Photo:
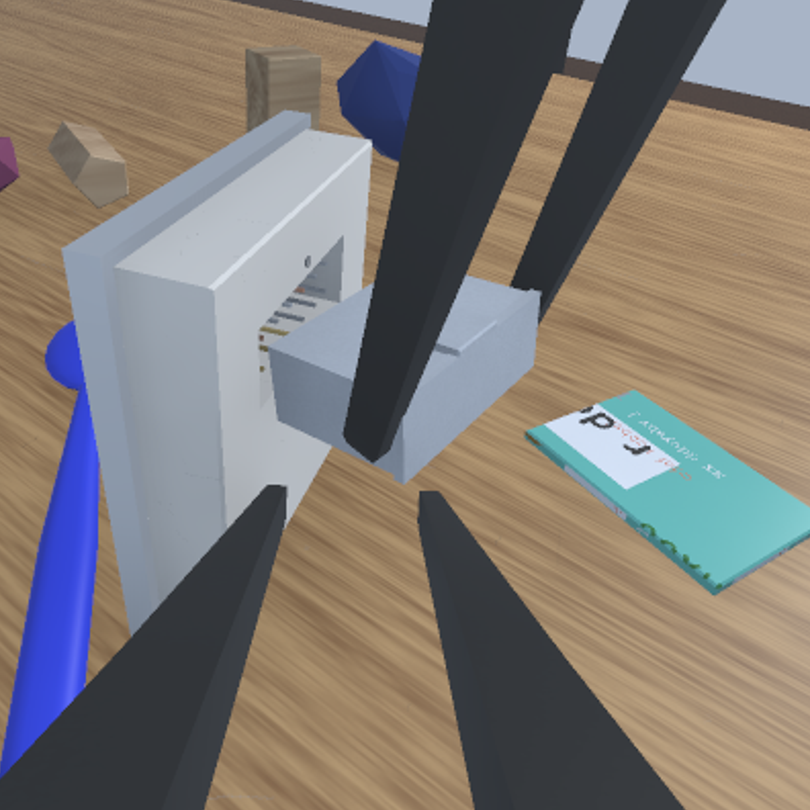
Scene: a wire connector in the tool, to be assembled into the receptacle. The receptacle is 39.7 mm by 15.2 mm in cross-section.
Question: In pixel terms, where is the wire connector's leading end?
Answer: (346, 334)
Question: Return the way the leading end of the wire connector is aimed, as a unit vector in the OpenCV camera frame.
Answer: [-0.78, -0.32, 0.53]
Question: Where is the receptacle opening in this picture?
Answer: (305, 314)
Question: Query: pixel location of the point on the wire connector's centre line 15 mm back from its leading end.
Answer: (415, 359)
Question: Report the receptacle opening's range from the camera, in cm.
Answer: 13.7 cm
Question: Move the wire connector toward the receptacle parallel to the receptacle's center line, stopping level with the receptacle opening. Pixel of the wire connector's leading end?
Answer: (306, 325)
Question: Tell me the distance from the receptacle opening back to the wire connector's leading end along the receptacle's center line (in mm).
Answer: 8
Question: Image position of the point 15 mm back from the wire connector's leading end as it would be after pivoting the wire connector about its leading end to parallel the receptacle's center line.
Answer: (427, 353)
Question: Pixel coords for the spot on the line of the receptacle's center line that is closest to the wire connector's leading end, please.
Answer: (346, 323)
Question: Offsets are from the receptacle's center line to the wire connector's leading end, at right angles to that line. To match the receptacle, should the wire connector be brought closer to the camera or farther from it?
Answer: Closer
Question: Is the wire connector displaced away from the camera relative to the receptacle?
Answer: Yes
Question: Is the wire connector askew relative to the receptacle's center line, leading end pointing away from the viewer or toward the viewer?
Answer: Away
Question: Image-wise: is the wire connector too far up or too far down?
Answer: Too far down
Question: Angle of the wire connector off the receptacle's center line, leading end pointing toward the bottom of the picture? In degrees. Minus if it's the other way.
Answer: -6
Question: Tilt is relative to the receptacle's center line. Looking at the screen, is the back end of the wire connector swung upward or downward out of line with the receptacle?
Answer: downward
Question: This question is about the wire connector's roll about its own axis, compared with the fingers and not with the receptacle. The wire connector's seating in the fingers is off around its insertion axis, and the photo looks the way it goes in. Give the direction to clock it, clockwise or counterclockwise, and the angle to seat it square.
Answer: clockwise, 3°
